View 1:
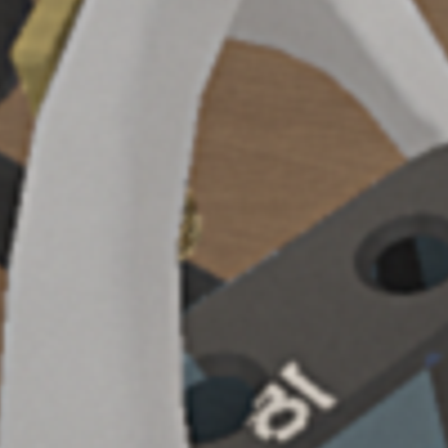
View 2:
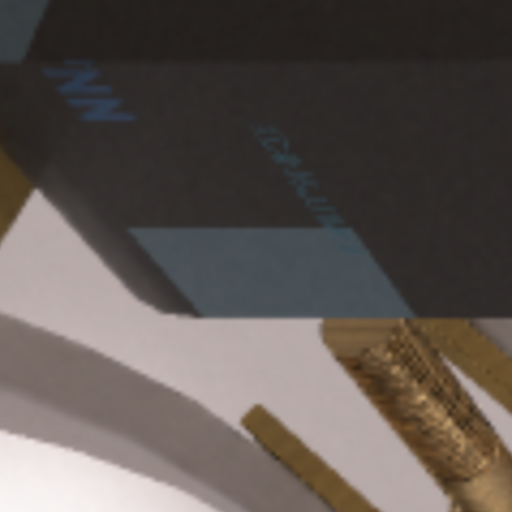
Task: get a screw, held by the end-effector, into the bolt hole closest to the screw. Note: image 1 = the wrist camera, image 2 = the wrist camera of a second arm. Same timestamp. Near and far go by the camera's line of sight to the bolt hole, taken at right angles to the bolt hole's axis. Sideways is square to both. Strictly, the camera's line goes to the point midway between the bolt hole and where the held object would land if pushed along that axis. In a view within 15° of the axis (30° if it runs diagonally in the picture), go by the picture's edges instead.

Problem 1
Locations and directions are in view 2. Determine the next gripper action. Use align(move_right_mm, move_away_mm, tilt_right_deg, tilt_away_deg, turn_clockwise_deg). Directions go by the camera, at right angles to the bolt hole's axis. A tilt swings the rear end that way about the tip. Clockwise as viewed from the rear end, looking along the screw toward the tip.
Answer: align(0.0, 0.0, 0, 0, 0)
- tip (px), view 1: [159, 241]
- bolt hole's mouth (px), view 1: [209, 397]
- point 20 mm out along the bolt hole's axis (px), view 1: [149, 209]
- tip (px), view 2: [361, 319]
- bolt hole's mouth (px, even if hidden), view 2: [268, 197]
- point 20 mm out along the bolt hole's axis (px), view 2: [377, 340]
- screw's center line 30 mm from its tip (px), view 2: [494, 495]
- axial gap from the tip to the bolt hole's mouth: 17 mm
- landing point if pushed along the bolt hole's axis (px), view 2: [268, 197]
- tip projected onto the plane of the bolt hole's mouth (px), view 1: [209, 398]
